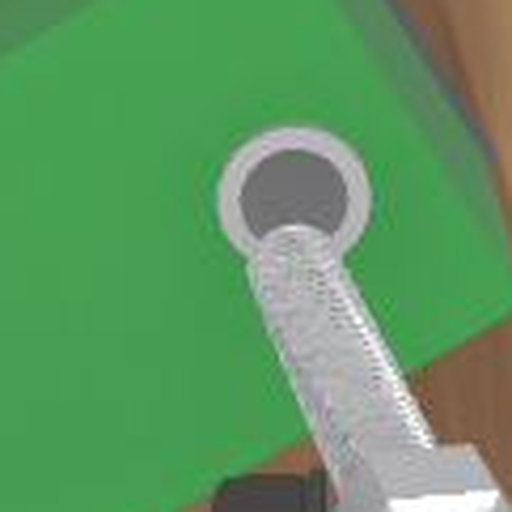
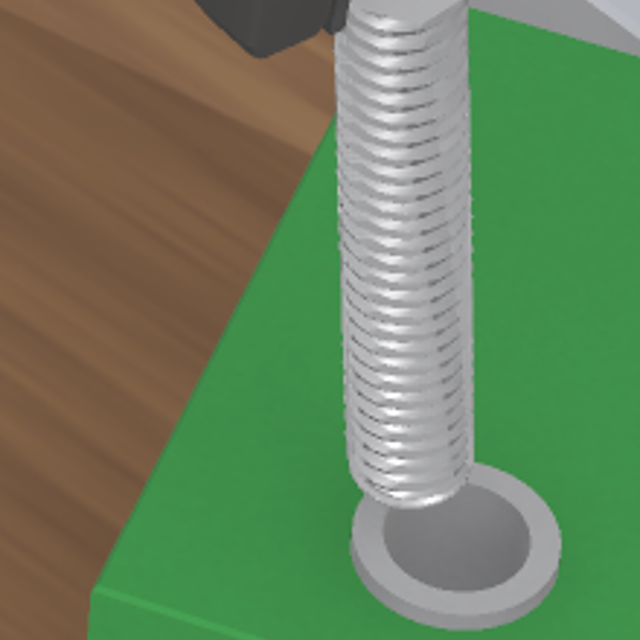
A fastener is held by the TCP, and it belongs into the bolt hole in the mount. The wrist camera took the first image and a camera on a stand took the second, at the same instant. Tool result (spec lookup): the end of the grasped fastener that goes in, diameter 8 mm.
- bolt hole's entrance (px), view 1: (294,200)
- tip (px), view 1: (292,266)
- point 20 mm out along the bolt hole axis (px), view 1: (305,291)
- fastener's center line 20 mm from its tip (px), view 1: (336,360)
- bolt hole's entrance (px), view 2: (456,536)
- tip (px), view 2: (410,462)
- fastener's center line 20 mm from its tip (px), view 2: (405,259)
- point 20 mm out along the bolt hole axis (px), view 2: (486,314)
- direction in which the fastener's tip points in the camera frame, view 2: [0.12, 0.66, 0.74]
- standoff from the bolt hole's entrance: 2.0 mm
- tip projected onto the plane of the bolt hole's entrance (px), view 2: (407,484)
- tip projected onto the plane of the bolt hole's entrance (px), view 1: (291,257)
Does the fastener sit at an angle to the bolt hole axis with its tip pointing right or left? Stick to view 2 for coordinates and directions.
right
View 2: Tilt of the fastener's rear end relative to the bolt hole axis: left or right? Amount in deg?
left, 5°
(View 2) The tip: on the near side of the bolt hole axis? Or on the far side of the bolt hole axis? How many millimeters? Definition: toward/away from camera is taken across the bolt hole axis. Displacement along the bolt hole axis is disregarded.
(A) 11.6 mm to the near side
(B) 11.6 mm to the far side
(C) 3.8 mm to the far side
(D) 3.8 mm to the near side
C
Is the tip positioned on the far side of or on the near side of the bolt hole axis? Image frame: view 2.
far side
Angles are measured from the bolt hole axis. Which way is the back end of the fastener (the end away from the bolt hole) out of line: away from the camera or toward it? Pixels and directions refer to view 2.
Toward it
